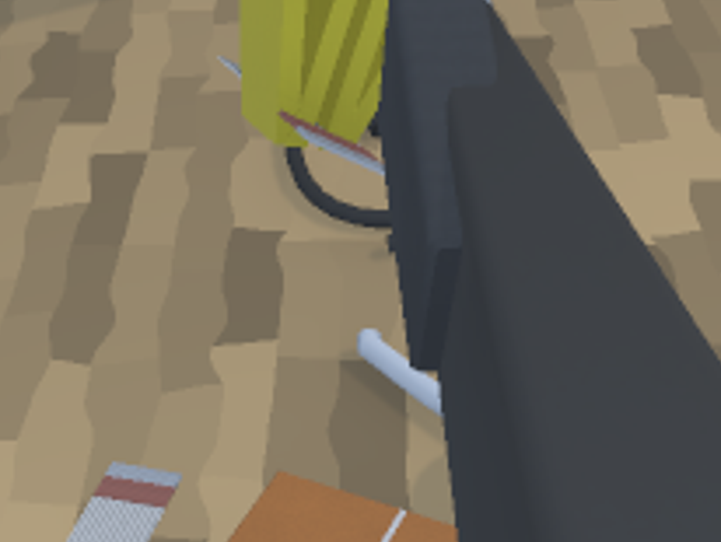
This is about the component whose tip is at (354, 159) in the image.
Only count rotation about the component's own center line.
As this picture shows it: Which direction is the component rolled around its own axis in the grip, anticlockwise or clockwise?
Clockwise
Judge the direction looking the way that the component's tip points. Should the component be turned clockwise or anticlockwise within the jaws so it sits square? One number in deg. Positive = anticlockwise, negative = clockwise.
-16
